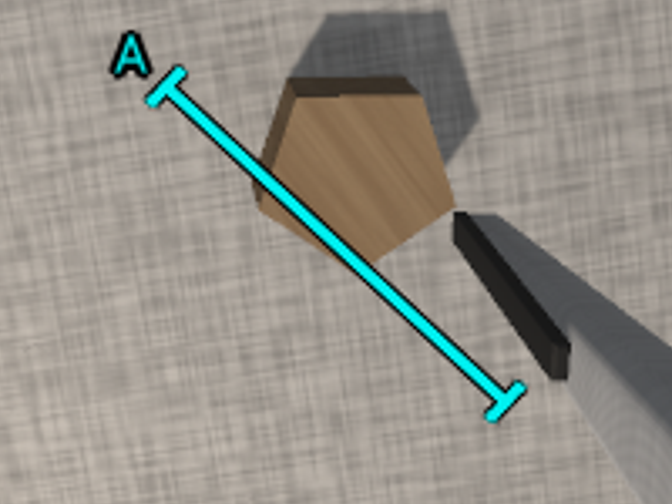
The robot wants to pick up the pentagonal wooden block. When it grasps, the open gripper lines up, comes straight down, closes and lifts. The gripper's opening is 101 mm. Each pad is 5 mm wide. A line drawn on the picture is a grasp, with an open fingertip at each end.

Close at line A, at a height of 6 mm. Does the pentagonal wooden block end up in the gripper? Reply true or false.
false
